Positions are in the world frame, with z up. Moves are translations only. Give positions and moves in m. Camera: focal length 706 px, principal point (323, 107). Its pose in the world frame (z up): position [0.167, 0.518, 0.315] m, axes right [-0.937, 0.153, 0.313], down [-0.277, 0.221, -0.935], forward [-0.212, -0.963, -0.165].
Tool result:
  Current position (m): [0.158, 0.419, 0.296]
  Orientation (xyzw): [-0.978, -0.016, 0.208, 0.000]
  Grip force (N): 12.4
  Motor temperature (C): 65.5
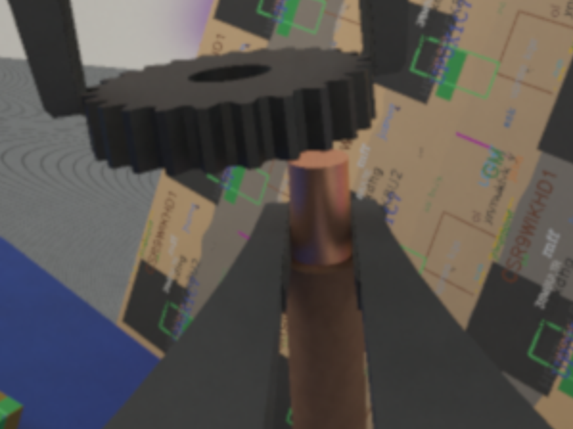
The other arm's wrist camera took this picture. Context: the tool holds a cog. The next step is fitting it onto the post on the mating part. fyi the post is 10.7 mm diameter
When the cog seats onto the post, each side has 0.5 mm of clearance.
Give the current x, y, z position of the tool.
[0.158, 0.419, 0.296]

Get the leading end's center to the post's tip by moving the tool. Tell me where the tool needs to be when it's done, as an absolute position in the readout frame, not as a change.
[0.141, 0.400, 0.290]

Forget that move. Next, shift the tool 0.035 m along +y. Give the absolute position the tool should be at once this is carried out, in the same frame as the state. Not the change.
[0.158, 0.454, 0.296]
